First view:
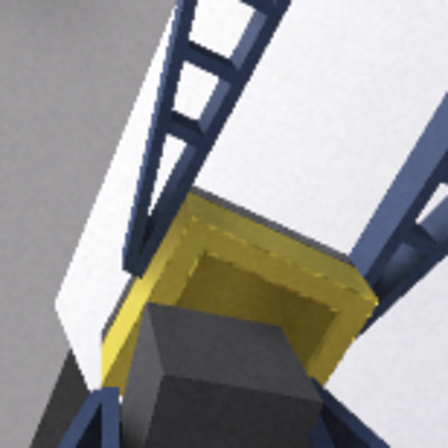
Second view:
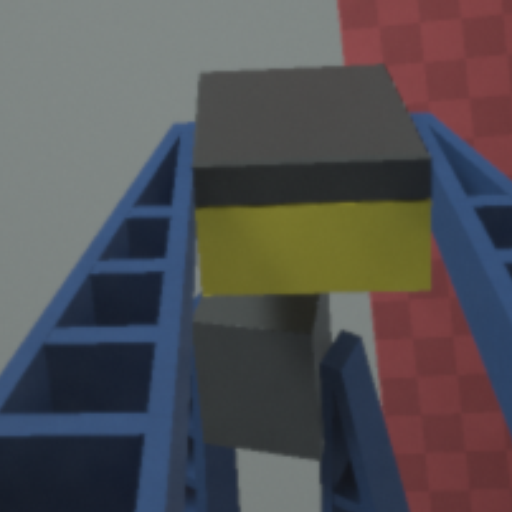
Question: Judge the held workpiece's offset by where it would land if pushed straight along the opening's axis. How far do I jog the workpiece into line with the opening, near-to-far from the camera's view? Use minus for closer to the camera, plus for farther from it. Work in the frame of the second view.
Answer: -1.6 mm

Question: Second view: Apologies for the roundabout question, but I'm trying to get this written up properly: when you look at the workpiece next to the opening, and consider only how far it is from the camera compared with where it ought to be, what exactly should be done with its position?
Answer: Move it closer to the camera

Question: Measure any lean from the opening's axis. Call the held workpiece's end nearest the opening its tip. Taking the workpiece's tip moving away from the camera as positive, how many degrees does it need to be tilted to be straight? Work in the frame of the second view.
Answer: -3°

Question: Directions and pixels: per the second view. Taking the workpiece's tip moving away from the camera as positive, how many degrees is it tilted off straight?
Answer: 3°

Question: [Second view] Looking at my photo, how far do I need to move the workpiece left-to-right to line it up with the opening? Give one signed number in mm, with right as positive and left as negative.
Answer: +8.6 mm

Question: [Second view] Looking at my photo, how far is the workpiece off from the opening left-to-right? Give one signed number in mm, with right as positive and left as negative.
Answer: -8.6 mm

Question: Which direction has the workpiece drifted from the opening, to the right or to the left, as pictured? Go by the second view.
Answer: It has drifted to the left.

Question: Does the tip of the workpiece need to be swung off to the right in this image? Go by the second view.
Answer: Yes.

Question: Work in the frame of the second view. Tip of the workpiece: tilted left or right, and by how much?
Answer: Left by 2°

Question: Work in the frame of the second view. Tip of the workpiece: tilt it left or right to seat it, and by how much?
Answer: Right by 2°
